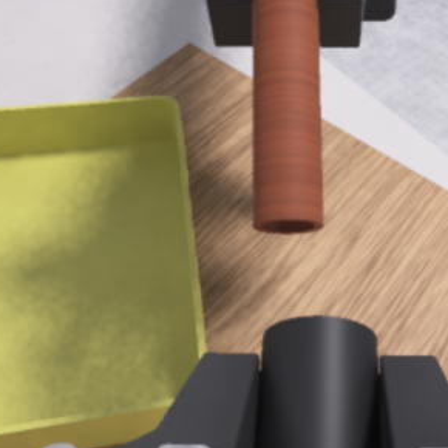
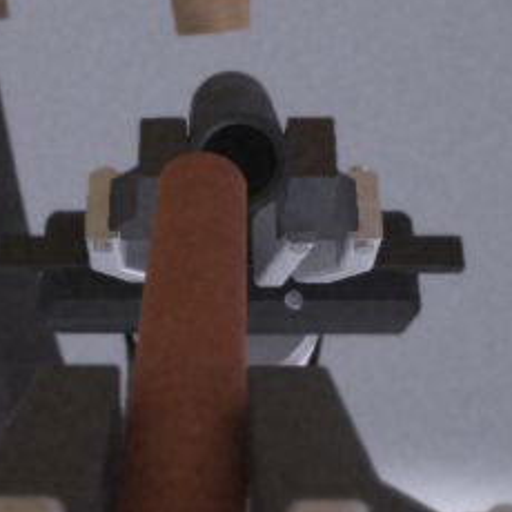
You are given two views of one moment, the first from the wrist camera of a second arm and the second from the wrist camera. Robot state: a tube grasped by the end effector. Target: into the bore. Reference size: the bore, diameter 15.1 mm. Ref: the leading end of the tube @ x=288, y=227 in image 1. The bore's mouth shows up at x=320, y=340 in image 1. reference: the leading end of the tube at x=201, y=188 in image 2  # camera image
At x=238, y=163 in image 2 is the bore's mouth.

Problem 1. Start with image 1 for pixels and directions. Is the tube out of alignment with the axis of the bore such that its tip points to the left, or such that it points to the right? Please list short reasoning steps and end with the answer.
Tip at x=288, y=227
50 mm back along its center line: x=285, y=9
If it were straight, that would be at x=298, y=62
The difference has a component of 12.4 px to the left
At about 4.21 px/mm, that's 12.4 / 4.21 = 2.9 mm
Its tail end leans asin(2.9 / 50) = 3° that way, so its tip points to the right
So: Right

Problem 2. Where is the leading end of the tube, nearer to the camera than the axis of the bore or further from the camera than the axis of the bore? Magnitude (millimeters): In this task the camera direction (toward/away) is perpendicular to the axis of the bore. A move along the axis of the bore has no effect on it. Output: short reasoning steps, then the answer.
Image 1: tip at x=288, y=227, bore at x=320, y=340
Image 2: tip at x=201, y=188, bore at x=238, y=163
Let g be the gap along the axis, d the offset away from image 1's camera, and s the offset to the right in image 1
s ≈ -7.0 mm
In image 1 it looks 23.0 mm out along the axis: 0.92 g - 0.4 d - 0.01 s = 23.0
In image 2 it looks 3.1 mm out along the axis: 0.25 g - 0.96 d + 0.1 s = 3.1
Solving: g = 26.2 mm, d = 2.9 mm
So: Further, 2.9 mm

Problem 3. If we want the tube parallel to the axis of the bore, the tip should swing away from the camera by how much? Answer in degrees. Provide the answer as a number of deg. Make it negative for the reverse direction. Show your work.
Tip at x=288, y=227
50 mm back along its center line: x=285, y=9
If it were straight, that would be at x=298, y=62
The difference has a component of 61.9 px nearer to the camera
At about 3.43 px/mm, that's 61.9 / 3.43 = 18.0 mm
Its tail end leans asin(18.0 / 50) = 21° that way, so its tip points further from the camera
So: -21
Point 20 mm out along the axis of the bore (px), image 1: x=322, y=246
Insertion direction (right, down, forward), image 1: [-0.02, 0.83, -0.55]
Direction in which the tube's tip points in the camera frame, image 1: [0.02, 0.98, -0.21]
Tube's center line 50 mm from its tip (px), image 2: x=185, y=441
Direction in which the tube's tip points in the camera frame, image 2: [0.06, -0.60, 0.80]
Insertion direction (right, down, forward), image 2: [0.03, -0.27, 0.96]
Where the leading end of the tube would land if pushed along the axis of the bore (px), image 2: x=201, y=150
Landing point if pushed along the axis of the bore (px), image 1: x=281, y=345

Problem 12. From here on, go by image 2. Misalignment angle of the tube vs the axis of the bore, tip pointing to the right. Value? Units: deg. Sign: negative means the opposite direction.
2

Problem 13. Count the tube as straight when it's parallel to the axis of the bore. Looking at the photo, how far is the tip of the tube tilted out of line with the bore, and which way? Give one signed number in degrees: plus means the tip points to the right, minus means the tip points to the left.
2°

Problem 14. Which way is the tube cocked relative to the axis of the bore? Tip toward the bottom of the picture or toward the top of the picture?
Up

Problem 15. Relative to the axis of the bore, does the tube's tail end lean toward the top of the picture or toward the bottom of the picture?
Down

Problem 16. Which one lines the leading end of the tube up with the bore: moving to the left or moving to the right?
Right

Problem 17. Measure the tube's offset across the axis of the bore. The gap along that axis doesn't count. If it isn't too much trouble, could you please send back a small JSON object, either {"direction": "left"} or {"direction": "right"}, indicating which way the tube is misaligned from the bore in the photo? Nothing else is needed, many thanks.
{"direction": "left"}
